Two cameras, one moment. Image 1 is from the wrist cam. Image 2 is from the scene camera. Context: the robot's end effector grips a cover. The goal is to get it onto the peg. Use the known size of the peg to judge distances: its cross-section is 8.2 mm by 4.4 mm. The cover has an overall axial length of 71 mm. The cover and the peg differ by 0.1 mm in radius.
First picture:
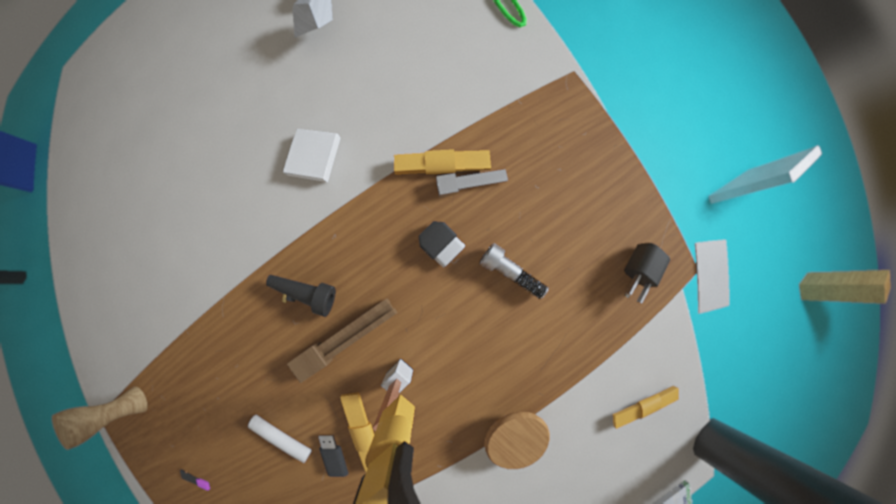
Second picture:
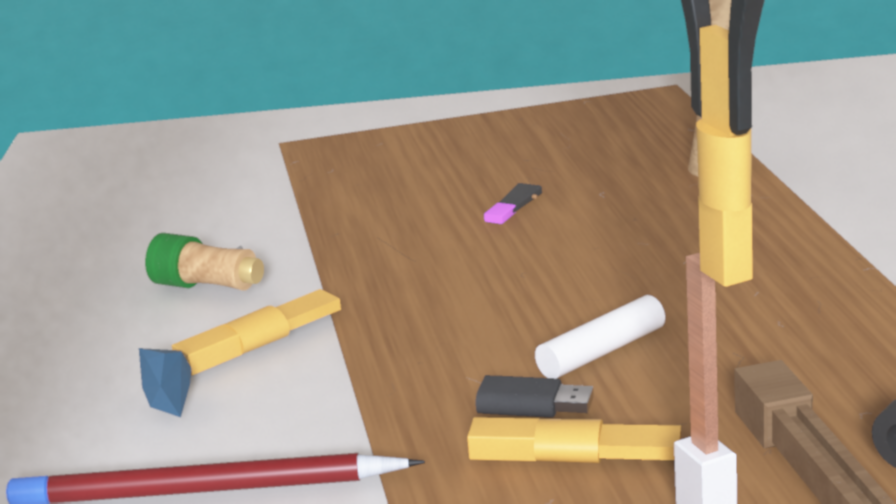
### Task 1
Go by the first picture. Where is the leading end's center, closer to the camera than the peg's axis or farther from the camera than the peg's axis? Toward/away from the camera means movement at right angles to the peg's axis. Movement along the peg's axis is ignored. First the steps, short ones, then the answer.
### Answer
The first picture: leading end at (398, 409), peg at (381, 426)
The second picture: leading end at (726, 275), peg at (700, 259)
Let g be the gap along the axis, d the offset away from the first picture's camera, and s the offset to the right in the first picture
s ≈ 5.6 mm
In the first picture it looks -10.5 mm out along the axis: 0.48 g + 0.88 d - 0.03 s = -10.5
In the second picture it looks -4.5 mm out along the axis: 0.91 g + 0.22 d - 0.36 s = -4.5
Solving: g = 0.1 mm, d = -11.8 mm
Final answer: closer
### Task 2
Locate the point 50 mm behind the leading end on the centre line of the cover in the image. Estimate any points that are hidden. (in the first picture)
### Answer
(384, 466)
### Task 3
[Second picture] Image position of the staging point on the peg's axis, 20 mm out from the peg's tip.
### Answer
(698, 195)
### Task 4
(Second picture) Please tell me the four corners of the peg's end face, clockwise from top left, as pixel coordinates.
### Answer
(686, 256), (699, 252), (714, 262), (701, 266)
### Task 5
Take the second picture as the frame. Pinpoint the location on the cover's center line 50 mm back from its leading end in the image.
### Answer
(723, 106)
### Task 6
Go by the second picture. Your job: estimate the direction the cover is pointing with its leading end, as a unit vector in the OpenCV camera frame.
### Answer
[0.09, 0.91, 0.41]
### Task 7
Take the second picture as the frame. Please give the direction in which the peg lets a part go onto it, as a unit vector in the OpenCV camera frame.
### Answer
[0.09, 0.91, 0.41]
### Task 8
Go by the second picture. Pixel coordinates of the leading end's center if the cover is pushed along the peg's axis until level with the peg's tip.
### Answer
(726, 275)
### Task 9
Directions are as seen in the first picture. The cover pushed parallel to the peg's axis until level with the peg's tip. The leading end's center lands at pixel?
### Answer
(398, 409)
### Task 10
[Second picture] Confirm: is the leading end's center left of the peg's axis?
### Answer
no
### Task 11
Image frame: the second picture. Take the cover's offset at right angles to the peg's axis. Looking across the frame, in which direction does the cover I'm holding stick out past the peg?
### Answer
To the right.
